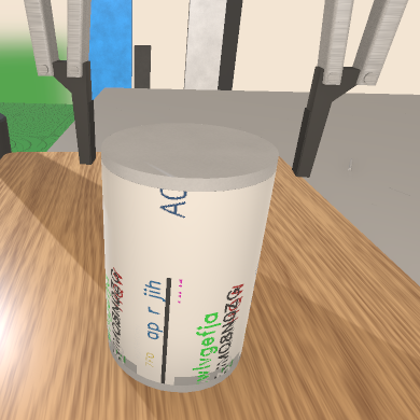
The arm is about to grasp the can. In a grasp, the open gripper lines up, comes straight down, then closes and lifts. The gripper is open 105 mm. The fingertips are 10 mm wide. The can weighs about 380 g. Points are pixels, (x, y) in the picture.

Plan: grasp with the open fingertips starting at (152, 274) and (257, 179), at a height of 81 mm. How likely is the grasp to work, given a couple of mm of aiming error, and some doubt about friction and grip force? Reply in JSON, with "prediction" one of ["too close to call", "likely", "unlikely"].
{"prediction": "too close to call"}
